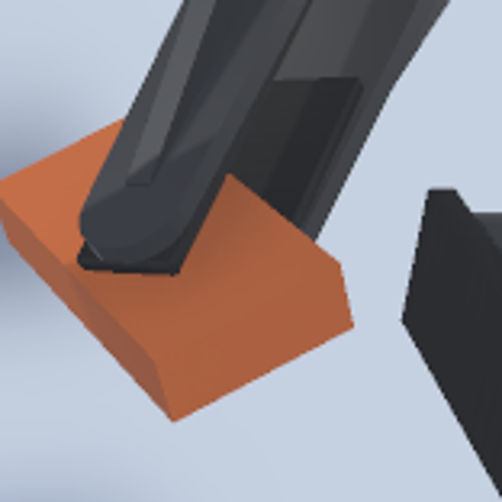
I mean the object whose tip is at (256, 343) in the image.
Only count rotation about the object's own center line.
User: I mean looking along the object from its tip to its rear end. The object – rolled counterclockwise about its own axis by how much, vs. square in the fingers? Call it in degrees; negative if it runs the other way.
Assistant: -16
